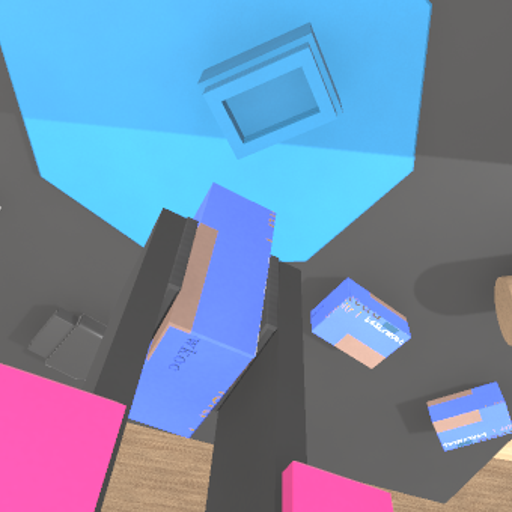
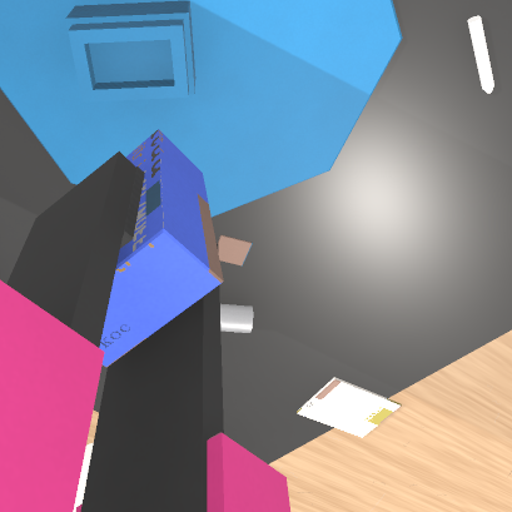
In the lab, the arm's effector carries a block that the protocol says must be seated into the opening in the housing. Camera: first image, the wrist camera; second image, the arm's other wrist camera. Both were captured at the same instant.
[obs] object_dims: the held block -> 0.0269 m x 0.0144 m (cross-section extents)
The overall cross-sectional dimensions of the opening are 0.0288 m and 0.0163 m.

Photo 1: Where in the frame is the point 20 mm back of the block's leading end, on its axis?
[201, 304]
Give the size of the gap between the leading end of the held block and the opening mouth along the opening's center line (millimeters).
77.9
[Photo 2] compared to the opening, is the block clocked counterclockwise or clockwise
counterclockwise
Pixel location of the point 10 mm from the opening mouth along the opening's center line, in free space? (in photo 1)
[270, 117]
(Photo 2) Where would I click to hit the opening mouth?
[130, 65]
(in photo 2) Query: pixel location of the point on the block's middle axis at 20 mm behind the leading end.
[134, 237]
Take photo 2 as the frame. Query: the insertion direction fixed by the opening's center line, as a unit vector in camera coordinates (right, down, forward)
[-0.03, -0.57, 0.82]
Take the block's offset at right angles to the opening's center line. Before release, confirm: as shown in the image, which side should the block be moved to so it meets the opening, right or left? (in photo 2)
Left
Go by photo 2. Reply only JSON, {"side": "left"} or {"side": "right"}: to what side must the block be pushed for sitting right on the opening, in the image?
{"side": "left"}
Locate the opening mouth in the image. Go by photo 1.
[271, 106]
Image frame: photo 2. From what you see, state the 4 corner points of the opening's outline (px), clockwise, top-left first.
[83, 43], [170, 39], [174, 86], [92, 89]
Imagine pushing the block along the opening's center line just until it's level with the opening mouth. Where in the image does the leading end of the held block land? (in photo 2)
[160, 66]
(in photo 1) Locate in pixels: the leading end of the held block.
[218, 240]
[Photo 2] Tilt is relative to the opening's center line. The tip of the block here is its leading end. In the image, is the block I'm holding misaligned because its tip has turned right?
No
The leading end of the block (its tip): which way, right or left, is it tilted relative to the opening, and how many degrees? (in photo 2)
Left, 4°
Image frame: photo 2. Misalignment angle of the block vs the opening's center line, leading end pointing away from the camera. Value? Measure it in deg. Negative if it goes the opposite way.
5
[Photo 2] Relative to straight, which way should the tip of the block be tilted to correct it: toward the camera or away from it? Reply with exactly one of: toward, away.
toward
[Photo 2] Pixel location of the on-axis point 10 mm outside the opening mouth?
[127, 76]
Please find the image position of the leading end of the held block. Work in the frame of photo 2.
[136, 188]
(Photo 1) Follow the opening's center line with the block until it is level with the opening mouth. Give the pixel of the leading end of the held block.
[242, 115]
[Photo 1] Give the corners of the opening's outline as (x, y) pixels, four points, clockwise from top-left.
[221, 101], [301, 66], [320, 112], [243, 144]
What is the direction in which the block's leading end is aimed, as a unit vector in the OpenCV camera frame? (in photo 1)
[0.03, -0.64, 0.77]
